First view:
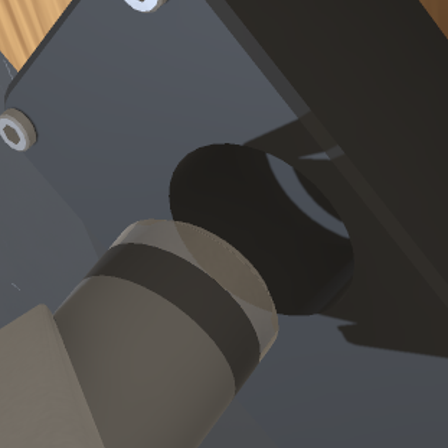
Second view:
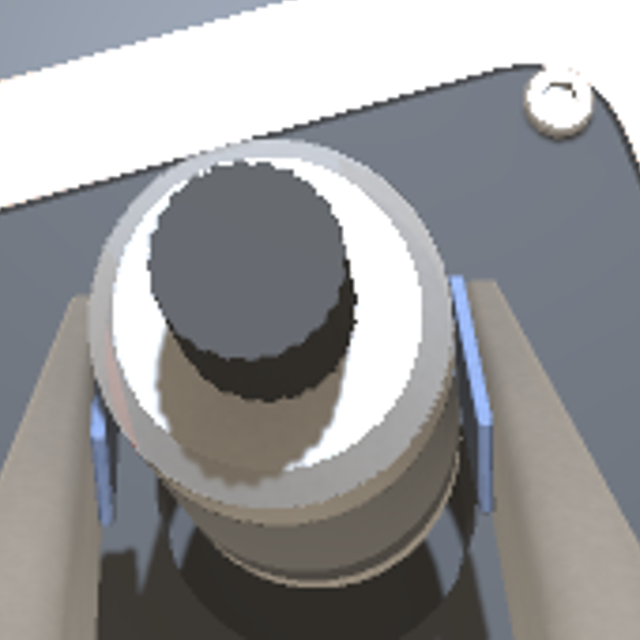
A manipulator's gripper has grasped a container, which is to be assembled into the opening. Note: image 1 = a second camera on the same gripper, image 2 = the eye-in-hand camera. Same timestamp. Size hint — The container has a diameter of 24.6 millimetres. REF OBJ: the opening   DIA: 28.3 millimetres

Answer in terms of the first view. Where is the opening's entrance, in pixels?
(255, 235)
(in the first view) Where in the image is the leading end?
(203, 280)
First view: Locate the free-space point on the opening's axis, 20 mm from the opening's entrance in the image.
(167, 333)
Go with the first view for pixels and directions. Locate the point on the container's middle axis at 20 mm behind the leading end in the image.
(116, 390)
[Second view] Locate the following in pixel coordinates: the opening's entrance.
(315, 483)
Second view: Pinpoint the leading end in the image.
(313, 434)
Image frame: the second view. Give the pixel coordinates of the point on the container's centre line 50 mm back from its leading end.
(253, 277)
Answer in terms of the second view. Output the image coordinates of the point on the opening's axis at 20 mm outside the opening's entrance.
(315, 440)
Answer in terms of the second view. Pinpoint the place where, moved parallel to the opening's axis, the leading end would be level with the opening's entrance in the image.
(314, 455)
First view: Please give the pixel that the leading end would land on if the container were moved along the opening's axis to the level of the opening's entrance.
(242, 236)
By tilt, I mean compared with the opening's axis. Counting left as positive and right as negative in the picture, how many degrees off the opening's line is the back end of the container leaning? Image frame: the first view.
-4°
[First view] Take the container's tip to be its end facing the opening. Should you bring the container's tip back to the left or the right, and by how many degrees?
The right, 4°
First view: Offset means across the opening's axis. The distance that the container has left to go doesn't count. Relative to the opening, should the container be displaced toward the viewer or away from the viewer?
Toward the viewer
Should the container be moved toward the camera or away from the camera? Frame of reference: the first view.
toward the camera
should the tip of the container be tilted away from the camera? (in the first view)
yes
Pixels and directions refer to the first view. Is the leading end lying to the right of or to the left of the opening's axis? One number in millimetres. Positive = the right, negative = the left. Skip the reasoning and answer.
-1.2
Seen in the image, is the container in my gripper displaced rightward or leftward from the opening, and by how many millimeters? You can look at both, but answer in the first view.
Leftward, 1.2 mm
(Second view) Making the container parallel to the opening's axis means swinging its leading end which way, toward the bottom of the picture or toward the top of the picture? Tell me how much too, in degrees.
0 degrees
